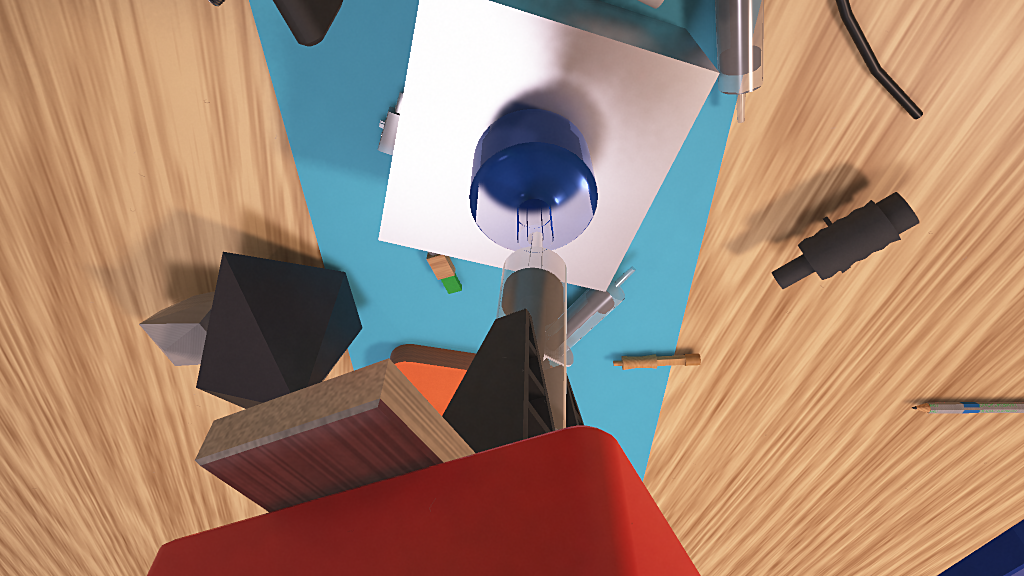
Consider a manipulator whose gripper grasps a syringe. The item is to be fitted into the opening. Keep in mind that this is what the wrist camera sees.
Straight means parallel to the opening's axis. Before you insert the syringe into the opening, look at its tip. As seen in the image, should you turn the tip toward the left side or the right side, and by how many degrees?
The left side, 5 degrees
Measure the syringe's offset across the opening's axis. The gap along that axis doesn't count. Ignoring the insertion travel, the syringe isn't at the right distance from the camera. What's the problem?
It's too close to the camera.
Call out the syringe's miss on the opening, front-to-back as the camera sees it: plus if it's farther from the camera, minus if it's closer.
-10 mm
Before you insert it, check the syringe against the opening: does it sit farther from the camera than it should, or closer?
Closer
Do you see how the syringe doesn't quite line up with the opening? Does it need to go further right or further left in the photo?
It needs to go further left.
